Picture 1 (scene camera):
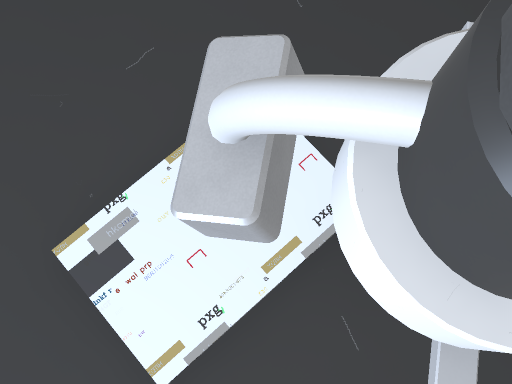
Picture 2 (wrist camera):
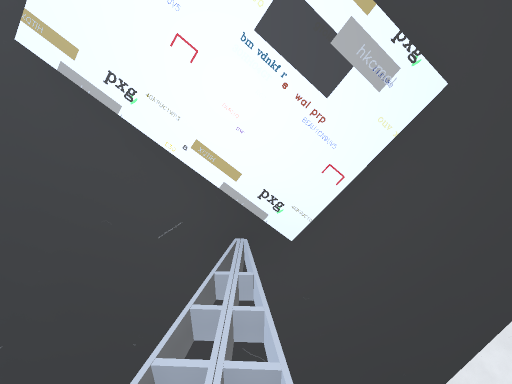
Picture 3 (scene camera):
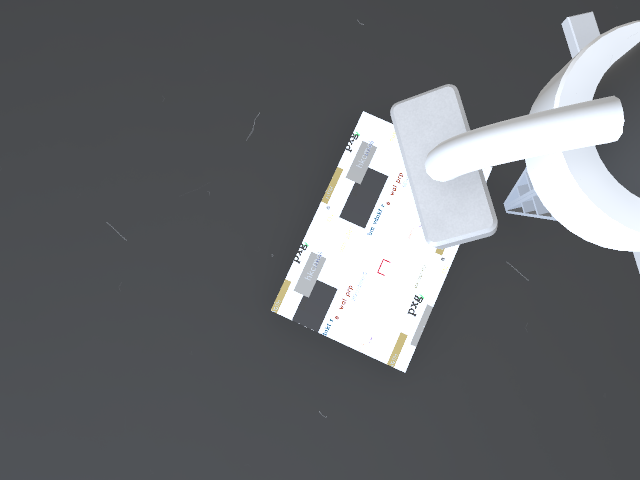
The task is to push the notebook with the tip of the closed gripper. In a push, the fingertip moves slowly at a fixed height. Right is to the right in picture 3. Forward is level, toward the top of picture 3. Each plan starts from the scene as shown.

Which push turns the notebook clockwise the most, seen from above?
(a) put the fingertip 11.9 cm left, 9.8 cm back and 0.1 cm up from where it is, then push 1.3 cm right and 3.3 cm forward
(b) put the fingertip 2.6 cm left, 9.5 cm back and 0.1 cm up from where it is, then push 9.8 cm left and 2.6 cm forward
(b)
